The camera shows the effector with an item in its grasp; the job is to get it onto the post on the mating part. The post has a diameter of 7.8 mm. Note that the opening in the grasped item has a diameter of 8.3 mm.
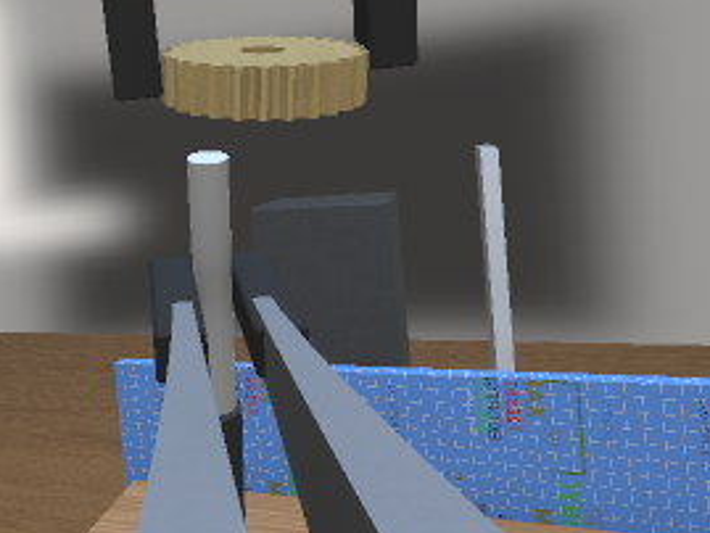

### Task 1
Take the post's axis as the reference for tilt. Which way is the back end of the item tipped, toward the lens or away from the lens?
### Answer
Away from the lens
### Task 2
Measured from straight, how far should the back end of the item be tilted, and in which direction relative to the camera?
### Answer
2°, toward the camera
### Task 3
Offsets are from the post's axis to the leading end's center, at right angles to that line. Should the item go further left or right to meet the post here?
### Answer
left
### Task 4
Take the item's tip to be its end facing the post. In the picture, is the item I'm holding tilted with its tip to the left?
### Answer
Yes
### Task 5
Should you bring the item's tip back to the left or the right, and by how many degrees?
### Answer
The right, 2°
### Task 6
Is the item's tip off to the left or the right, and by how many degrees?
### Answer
The left, 2°
